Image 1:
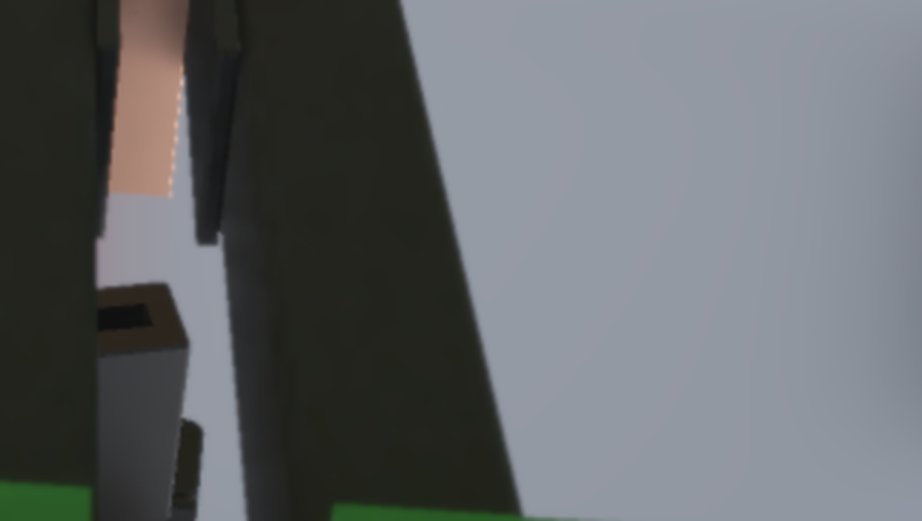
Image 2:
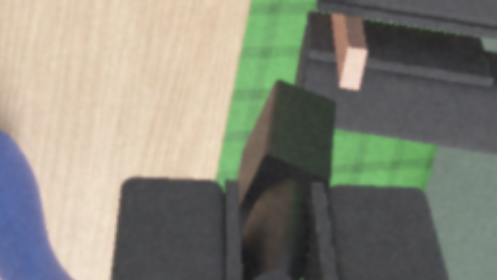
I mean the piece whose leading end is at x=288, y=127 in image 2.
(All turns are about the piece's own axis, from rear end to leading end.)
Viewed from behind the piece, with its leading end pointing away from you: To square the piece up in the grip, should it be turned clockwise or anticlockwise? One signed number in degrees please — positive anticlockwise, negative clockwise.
19.3
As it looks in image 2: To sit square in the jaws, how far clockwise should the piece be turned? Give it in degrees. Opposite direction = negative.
-19.3
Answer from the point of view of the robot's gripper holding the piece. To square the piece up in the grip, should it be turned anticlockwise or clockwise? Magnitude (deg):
Anticlockwise, 19.3 deg
